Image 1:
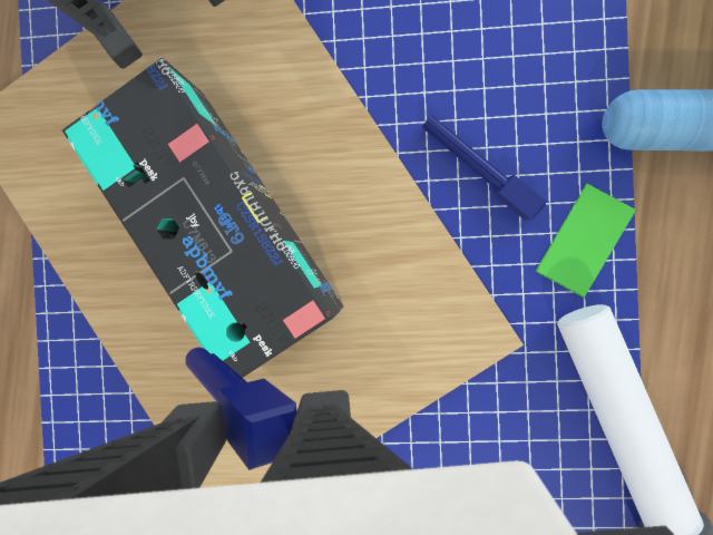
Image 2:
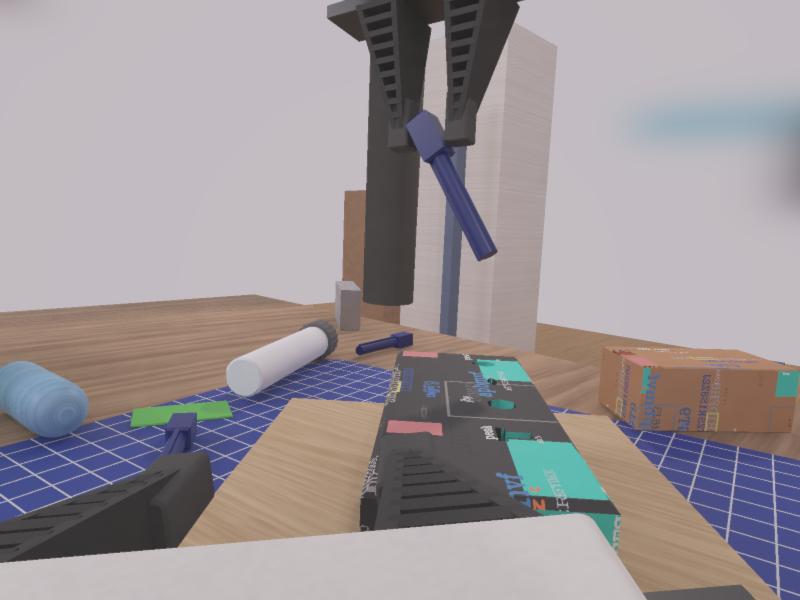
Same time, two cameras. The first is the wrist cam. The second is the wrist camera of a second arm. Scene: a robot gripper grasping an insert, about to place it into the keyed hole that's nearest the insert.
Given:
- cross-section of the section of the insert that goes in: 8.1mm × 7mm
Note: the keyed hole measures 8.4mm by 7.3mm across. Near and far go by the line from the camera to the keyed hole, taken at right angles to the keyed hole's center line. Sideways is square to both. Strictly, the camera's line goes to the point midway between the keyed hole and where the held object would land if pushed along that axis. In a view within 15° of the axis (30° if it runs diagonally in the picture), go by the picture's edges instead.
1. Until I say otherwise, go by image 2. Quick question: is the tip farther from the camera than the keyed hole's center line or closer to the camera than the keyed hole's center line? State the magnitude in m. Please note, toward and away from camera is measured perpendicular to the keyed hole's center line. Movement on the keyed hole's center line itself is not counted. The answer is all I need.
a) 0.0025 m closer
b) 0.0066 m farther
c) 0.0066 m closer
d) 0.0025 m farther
d

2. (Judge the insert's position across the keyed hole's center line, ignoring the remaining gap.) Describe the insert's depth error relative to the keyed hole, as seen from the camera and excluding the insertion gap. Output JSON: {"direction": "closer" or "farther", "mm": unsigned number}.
{"direction": "farther", "mm": 2.5}

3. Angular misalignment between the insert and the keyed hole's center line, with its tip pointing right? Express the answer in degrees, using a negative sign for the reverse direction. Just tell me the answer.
+29

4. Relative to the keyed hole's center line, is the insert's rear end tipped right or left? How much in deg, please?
left, 29°

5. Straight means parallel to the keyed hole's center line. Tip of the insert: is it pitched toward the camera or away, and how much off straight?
Toward, 20°

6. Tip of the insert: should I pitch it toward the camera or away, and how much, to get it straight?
Away, 20°

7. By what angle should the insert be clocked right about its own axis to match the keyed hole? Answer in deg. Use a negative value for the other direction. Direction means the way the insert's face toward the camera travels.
+28

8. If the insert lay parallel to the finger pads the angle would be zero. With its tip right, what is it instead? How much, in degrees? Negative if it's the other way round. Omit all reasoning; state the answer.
+30

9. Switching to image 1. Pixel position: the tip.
(197, 359)

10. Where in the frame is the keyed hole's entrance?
(235, 332)

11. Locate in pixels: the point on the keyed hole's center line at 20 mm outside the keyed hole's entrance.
(215, 341)

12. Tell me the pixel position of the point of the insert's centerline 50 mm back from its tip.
(253, 415)

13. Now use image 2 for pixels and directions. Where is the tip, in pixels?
(489, 255)

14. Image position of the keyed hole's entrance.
(485, 363)

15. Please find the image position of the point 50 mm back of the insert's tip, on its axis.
(433, 144)

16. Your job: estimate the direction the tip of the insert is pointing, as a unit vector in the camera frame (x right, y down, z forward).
[0.39, 0.88, -0.26]

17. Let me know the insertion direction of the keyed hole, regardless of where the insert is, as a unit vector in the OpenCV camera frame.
[-0.04, 0.99, 0.13]

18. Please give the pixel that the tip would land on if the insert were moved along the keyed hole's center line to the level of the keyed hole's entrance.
(482, 362)

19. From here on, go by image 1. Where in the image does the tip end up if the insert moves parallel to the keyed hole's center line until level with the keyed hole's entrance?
(240, 337)

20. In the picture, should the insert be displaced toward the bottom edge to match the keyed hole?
No

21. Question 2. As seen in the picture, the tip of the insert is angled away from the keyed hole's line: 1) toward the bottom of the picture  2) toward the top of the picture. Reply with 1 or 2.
2
